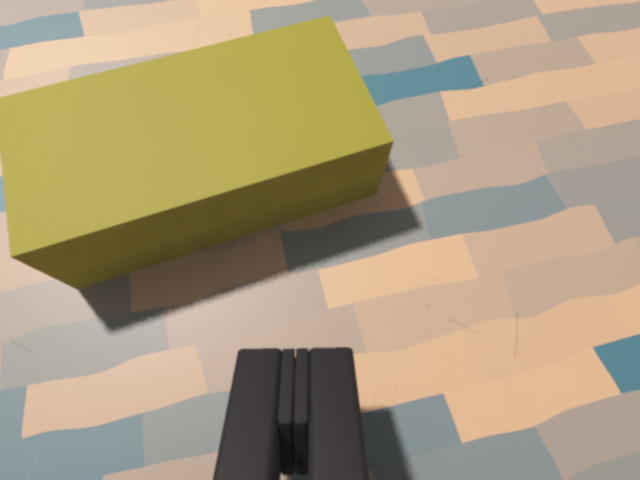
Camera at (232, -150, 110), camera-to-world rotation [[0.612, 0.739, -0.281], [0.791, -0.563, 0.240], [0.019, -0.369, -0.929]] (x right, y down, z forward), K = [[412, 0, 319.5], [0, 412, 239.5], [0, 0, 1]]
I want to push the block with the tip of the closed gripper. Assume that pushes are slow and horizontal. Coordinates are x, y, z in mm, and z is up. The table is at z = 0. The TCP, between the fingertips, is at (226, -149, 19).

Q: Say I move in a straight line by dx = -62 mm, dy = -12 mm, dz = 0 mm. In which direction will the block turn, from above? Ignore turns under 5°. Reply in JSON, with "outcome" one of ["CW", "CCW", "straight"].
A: {"outcome": "CW"}

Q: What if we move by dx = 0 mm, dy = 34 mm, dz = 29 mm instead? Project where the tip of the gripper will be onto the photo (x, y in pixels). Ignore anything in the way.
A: (457, 229)

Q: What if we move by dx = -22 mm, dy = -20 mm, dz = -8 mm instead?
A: (173, 352)

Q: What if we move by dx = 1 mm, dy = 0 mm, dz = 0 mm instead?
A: (300, 380)

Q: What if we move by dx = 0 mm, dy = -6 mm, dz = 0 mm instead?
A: (271, 394)
